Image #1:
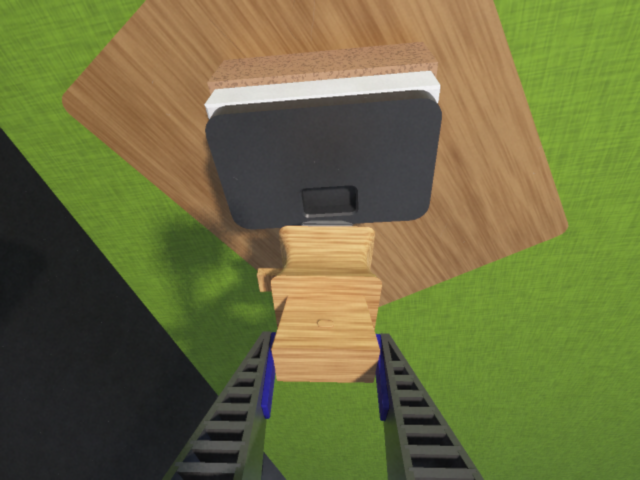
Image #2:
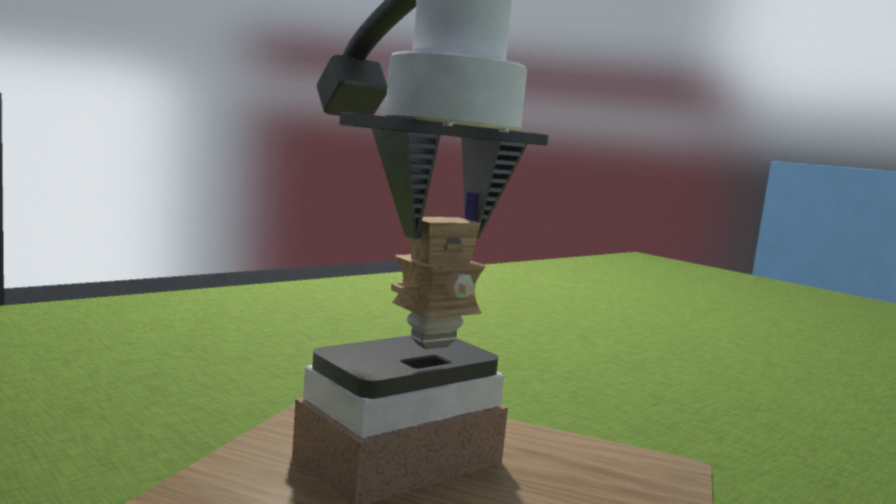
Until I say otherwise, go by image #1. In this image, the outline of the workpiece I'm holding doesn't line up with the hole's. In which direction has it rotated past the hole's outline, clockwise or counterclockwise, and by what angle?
Clockwise, 4.9°.
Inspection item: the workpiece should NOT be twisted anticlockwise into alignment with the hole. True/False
False
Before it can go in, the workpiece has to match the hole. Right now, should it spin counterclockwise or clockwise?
counterclockwise
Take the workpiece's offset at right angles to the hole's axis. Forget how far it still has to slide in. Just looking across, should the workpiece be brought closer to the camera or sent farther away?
closer
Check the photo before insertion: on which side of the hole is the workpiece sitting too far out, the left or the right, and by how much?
The left, 0.9 mm
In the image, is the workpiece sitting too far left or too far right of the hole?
Left
